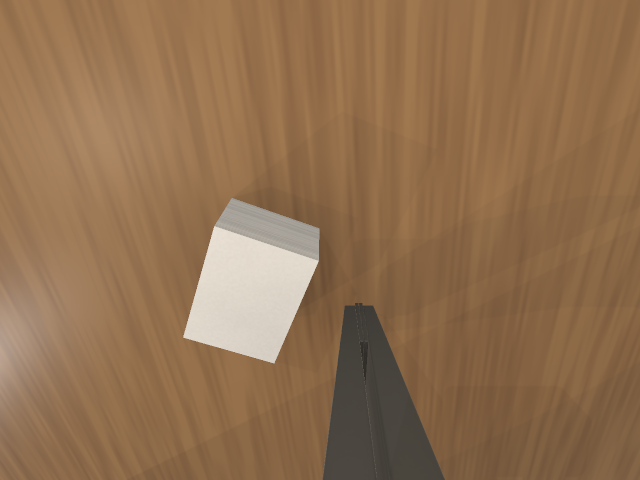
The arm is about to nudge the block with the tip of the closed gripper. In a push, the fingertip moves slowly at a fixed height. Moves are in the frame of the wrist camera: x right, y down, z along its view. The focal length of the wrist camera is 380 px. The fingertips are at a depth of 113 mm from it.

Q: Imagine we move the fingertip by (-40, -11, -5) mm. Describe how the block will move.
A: It slides, and turns clockwise by about 40° (seen from above).
